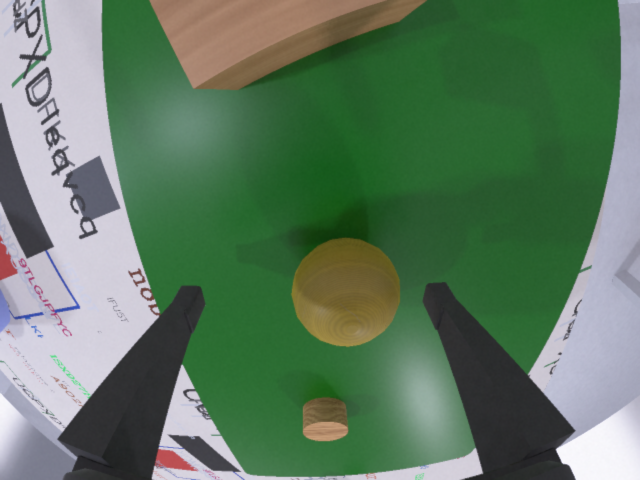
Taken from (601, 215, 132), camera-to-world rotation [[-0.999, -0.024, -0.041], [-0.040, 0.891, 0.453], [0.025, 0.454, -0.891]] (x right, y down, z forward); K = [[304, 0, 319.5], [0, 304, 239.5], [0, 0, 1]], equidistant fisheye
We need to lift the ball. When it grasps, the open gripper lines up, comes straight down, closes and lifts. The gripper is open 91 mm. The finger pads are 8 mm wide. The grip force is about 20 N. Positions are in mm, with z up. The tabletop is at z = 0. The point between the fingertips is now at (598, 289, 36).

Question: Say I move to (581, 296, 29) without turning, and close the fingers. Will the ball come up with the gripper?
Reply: Yes.

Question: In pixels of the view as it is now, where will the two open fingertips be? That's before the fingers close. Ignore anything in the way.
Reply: (248, 300) and (449, 295)
